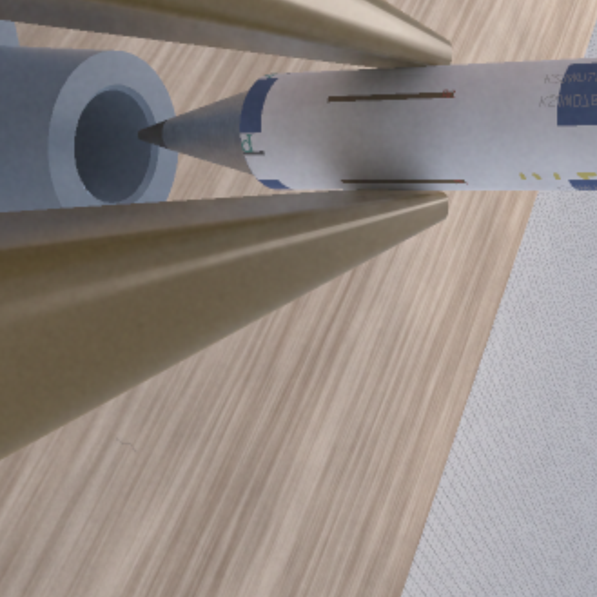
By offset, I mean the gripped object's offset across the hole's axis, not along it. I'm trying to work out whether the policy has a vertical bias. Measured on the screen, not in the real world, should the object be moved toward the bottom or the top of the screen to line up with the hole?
Bottom
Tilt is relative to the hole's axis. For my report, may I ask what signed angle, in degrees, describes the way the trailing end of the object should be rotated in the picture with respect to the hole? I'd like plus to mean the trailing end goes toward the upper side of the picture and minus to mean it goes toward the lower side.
-4°
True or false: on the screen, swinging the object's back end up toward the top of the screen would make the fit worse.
True
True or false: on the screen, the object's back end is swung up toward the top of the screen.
True
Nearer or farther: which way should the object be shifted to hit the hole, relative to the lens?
Nearer
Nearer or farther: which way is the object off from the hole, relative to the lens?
Farther
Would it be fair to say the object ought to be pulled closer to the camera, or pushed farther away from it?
pulled
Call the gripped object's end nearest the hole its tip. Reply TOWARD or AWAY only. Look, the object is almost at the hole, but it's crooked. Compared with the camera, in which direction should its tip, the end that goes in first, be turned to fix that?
TOWARD
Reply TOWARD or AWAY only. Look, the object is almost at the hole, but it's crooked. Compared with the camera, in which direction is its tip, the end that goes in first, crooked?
AWAY
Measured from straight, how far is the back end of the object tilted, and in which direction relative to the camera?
5°, toward the camera
